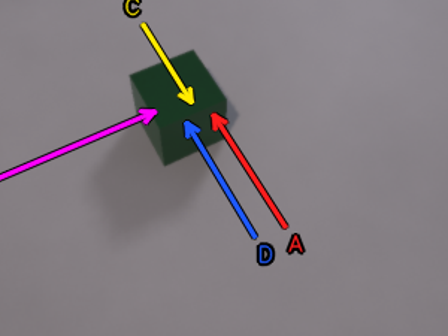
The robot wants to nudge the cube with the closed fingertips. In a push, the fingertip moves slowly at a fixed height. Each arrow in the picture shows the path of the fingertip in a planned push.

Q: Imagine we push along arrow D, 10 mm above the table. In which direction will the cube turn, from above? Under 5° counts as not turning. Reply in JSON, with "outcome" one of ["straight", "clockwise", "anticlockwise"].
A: {"outcome": "straight"}
